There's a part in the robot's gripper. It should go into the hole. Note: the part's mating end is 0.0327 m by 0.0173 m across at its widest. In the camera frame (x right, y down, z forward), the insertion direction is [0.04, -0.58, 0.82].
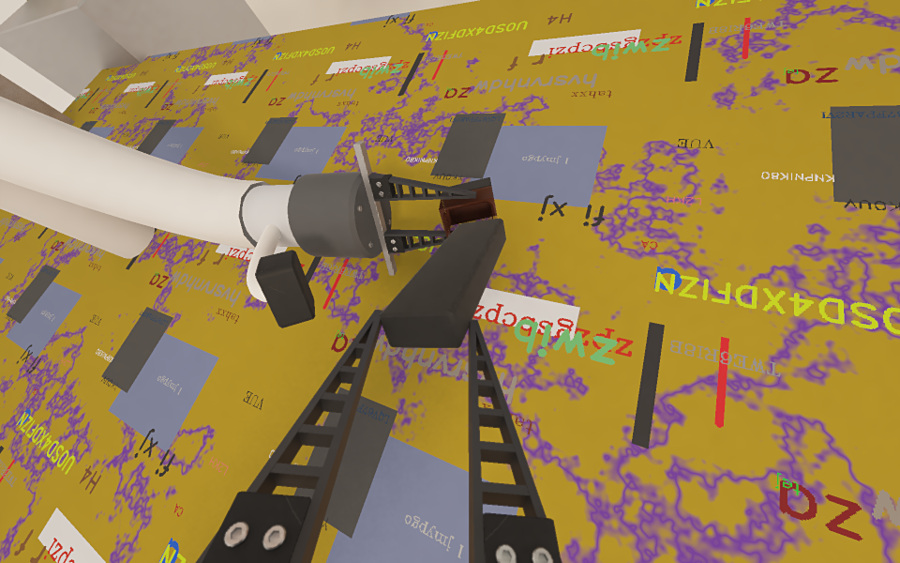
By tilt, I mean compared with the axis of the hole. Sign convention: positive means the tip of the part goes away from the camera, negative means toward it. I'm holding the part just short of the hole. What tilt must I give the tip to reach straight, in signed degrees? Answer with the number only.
-8
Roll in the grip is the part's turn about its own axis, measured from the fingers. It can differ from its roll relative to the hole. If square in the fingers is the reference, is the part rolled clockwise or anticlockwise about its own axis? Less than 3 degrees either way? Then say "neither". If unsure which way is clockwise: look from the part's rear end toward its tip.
anticlockwise
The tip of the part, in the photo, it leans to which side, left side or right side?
right
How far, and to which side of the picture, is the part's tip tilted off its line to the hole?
14° to the right
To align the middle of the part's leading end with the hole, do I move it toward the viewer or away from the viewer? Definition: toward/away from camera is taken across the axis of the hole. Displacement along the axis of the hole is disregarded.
away
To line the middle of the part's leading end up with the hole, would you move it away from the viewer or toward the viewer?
away
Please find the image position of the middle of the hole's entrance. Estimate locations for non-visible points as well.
(469, 220)
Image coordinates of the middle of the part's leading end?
(482, 232)
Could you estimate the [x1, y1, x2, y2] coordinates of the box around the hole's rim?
[445, 203, 493, 235]
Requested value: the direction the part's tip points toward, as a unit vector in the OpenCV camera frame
[0.29, -0.45, 0.84]
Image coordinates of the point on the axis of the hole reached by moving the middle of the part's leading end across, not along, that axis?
(470, 240)
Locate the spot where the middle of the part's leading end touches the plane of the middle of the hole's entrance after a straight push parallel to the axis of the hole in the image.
(480, 212)
